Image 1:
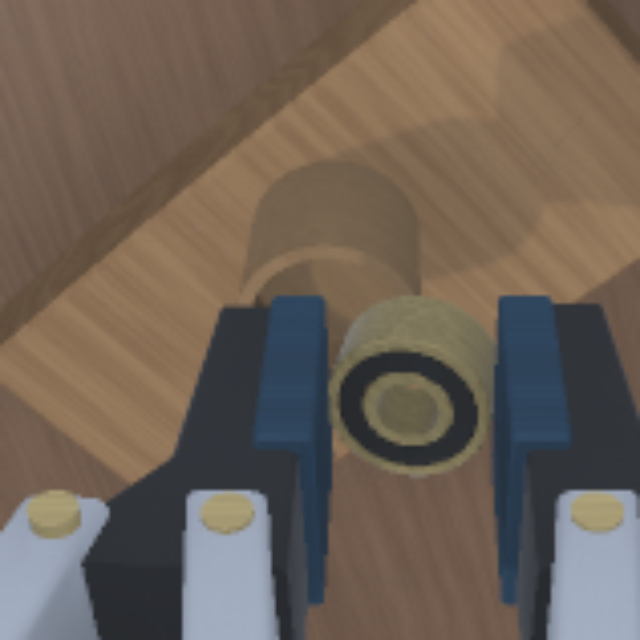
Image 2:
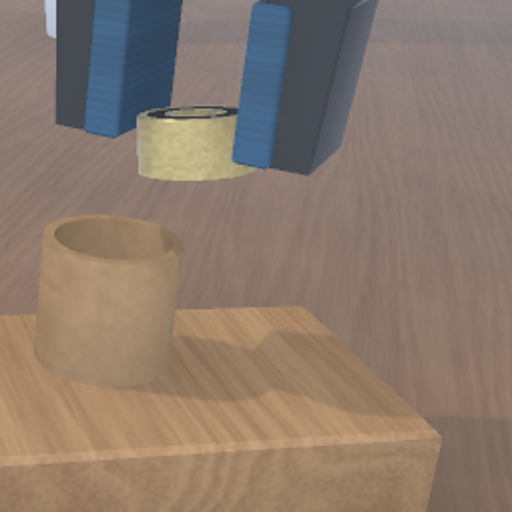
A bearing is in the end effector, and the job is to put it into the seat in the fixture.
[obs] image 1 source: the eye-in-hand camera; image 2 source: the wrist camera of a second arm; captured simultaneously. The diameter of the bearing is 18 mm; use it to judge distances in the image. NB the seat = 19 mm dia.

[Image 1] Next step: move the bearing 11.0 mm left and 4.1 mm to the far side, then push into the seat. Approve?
Not yet. Swing the bearing's tail end 10° right and 3° to the far side, pivoting on its leading end. Then make that move, and guide it straight in.
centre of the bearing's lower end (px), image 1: (421, 364)
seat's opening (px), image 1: (327, 324)
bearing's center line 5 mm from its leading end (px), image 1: (413, 389)
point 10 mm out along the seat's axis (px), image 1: (323, 374)
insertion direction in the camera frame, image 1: [0.00, -0.58, 0.81]
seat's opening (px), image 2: (113, 238)
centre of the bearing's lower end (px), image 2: (196, 170)
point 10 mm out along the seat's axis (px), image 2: (119, 178)
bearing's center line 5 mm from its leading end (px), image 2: (196, 138)
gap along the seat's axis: 12.9 mm
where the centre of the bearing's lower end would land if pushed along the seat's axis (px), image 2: (187, 247)
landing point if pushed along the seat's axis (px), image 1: (420, 299)
